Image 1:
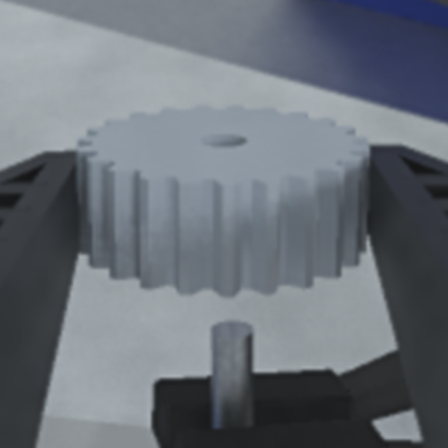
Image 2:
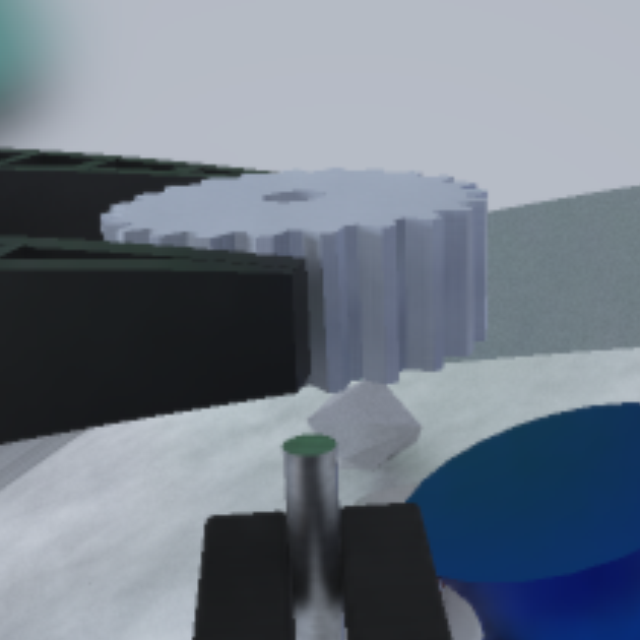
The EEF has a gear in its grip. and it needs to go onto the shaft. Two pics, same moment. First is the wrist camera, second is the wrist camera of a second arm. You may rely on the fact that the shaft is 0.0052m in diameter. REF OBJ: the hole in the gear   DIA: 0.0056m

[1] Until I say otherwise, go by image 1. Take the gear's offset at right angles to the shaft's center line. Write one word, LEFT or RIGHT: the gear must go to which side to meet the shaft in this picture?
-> RIGHT

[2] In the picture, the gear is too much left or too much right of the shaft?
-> Too much left

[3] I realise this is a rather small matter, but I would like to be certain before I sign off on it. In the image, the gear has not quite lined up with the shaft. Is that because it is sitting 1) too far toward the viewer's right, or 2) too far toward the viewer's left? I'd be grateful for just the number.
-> 2
